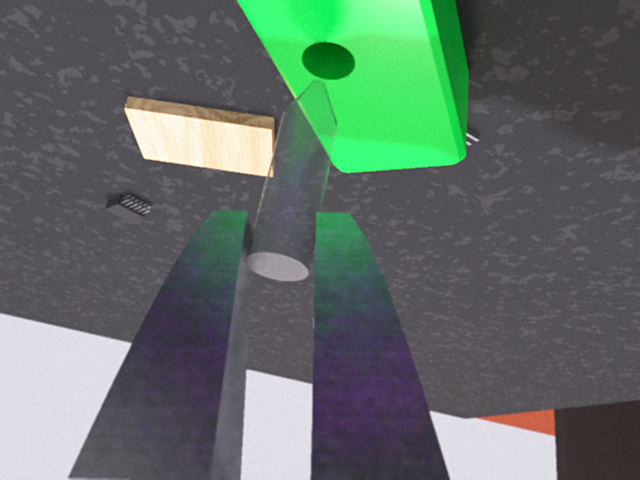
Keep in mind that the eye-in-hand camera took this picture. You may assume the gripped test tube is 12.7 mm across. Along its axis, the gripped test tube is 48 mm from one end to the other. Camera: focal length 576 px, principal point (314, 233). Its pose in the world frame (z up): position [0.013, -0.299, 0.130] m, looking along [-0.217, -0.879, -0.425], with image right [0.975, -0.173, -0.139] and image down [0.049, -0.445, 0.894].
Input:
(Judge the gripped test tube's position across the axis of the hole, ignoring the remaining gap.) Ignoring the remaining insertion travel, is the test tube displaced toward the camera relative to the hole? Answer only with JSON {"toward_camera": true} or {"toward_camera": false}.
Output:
{"toward_camera": true}

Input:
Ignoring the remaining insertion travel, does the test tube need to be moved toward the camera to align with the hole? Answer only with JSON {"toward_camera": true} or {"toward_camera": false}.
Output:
{"toward_camera": false}

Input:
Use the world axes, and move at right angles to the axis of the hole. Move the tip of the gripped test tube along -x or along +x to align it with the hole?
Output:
+x

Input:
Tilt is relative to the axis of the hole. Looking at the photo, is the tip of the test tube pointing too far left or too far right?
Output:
It's pointing too far right.

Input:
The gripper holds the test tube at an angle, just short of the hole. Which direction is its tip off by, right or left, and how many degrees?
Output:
Right, 2 degrees

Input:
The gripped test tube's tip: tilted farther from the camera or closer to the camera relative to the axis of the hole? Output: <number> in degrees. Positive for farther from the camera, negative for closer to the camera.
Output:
2

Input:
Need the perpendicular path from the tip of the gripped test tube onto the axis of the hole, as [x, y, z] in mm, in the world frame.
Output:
[0.9, -1.9, 0.0]

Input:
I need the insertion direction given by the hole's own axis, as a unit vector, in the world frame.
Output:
[0.00, 0.00, -1.00]

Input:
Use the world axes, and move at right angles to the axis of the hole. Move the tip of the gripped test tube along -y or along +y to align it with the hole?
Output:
-y

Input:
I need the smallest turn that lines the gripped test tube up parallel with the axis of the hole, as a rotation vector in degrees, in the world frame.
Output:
[3, 2, 0]

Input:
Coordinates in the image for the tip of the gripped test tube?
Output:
(318, 84)

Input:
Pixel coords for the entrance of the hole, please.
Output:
(328, 61)

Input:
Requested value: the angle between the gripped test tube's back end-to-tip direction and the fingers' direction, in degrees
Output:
9

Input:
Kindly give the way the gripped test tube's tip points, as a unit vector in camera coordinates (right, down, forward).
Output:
[0.17, -0.87, 0.46]

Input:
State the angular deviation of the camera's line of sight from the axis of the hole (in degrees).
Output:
48

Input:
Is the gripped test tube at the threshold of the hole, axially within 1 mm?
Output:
no

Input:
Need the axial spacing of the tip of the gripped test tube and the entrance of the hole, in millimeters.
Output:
8.6

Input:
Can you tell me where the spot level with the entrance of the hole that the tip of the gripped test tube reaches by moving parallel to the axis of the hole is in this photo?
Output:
(323, 56)

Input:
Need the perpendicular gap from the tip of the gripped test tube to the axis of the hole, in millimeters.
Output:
2.1
